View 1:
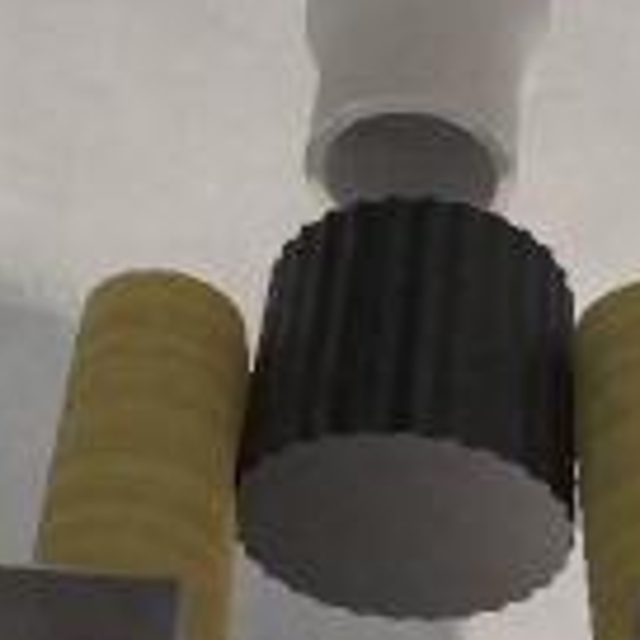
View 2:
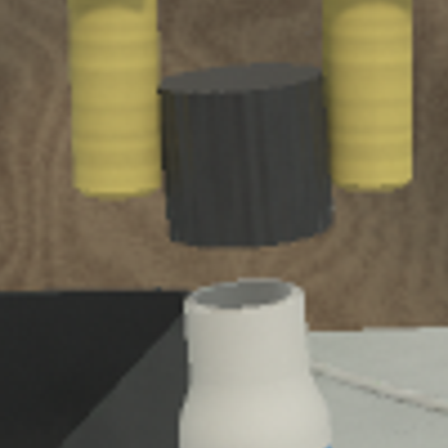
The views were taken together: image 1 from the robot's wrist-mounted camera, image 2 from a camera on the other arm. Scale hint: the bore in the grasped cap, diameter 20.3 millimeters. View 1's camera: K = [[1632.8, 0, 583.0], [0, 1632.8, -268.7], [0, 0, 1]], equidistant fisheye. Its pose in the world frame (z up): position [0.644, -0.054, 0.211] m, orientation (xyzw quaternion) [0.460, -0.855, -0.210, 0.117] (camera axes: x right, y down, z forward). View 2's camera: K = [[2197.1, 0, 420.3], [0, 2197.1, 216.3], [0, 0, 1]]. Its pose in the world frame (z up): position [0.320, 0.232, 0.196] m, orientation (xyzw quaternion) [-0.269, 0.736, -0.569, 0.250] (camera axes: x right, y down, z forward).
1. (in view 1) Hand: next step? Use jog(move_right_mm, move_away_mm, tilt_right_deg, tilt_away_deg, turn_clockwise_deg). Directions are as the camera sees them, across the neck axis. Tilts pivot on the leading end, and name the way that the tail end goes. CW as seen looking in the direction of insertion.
jog(-2.1, -3.7, 0, 0, 0)

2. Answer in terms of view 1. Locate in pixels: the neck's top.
(409, 177)

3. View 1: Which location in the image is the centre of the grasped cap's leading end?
(421, 303)

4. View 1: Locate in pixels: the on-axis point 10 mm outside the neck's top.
(400, 260)

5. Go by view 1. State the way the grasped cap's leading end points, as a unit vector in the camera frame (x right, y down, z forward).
[-0.01, -0.47, 0.88]

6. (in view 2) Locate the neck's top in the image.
(243, 295)

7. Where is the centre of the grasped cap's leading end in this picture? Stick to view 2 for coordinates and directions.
(251, 228)

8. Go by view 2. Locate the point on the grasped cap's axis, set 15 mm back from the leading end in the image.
(243, 132)

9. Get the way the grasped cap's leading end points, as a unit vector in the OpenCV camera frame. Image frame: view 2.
[0.06, 0.97, 0.23]

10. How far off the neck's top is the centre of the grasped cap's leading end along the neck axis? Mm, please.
11.3 mm

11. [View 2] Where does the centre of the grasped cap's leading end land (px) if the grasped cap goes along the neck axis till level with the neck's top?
(257, 299)

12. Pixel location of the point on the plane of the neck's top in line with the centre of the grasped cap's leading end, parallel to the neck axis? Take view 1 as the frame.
(430, 209)
